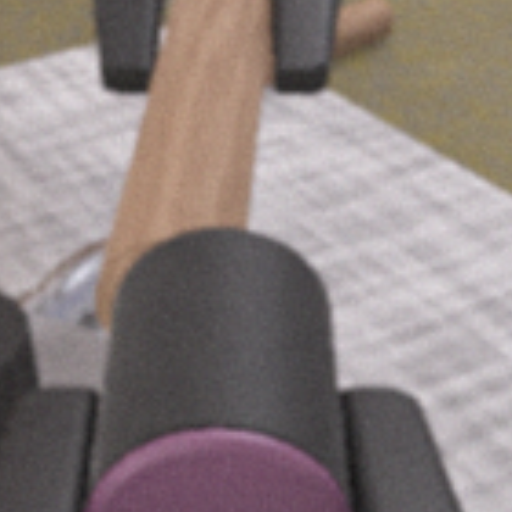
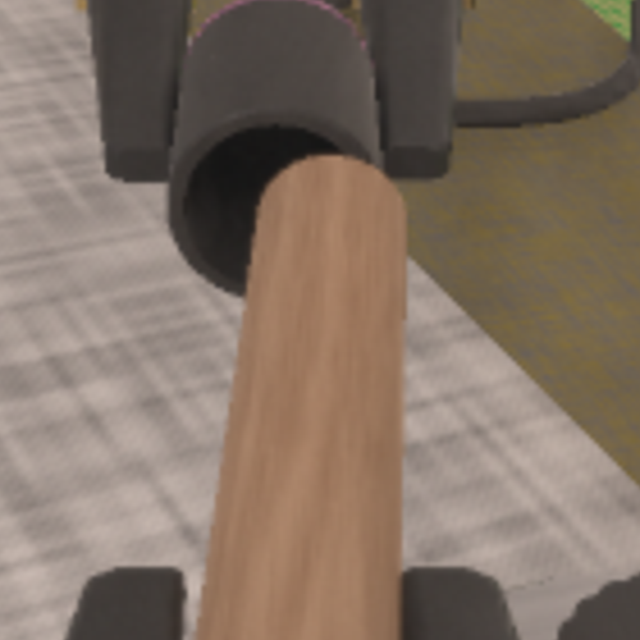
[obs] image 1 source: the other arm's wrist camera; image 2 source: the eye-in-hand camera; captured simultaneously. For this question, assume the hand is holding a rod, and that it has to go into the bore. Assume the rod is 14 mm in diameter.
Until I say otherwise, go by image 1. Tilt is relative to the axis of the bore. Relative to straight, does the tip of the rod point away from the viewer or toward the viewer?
toward
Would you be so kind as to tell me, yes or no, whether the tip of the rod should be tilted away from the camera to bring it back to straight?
Yes
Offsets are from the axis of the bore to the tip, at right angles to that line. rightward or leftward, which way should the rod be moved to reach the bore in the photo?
rightward
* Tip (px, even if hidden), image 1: [164, 314]
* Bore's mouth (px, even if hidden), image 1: [222, 318]
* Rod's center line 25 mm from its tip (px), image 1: [187, 192]
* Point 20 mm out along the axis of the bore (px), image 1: [224, 209]
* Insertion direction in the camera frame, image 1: [-0.01, 0.54, -0.84]
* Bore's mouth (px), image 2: [275, 209]
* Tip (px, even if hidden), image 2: [333, 212]
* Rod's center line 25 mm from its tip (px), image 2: [321, 358]
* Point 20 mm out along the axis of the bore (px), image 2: [273, 314]
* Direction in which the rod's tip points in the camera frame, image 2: [0.07, -0.58, 0.81]
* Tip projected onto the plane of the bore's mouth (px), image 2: [333, 209]
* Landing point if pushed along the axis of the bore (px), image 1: [164, 317]
